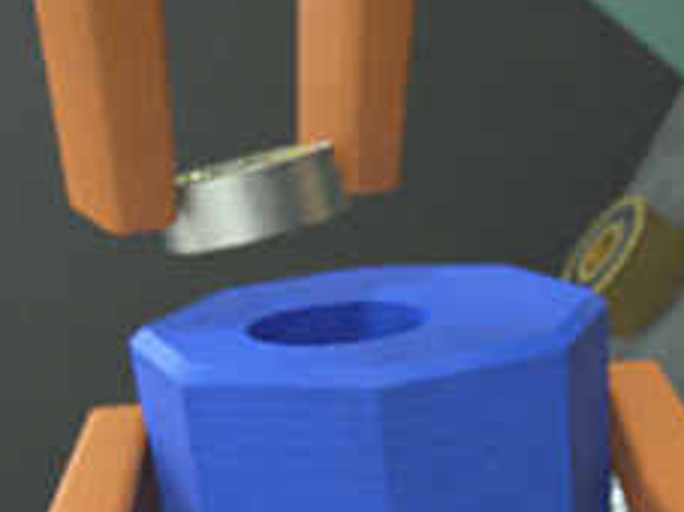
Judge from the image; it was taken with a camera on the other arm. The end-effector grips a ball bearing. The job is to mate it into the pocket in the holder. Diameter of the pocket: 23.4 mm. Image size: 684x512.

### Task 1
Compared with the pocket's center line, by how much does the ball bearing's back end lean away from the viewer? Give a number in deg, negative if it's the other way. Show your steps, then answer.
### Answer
If it were straight, the ball bearing would be seen about 82° from end-on
It's seen about 84° from end-on
Its back end leans 84 - 82 = 2° away from the viewer, so its leading end points toward the viewer
So: +2
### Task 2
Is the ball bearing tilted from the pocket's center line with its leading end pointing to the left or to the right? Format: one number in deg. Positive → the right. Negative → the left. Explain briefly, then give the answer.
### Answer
Leading end at x=259, y=227
10 mm back along its center line: x=235, y=144
If it were straight, that would be at x=248, y=143
The difference has a component of 12.9 px to the left
At about 8.39 px/mm, that's 12.9 / 8.39 = 1.5 mm
Its back end leans asin(1.5 / 10) = 9° that way, so its leading end points to the right
So: +9
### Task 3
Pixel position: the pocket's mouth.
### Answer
x=339, y=322
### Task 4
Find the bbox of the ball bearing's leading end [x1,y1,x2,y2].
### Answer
[168, 202, 349, 252]
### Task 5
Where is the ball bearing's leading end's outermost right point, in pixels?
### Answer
x=349, y=204
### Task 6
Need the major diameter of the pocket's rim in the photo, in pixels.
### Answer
187 px
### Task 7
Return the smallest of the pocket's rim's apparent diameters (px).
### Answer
42 px
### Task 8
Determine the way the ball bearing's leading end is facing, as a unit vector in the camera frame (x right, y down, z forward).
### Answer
[0.22, 0.90, 0.38]
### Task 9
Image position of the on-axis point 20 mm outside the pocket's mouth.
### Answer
x=320, y=156
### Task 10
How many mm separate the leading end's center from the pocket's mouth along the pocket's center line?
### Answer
11.8 mm
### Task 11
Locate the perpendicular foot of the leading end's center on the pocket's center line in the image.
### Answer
x=328, y=226
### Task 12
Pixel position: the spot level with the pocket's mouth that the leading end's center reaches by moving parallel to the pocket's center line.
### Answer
x=272, y=320
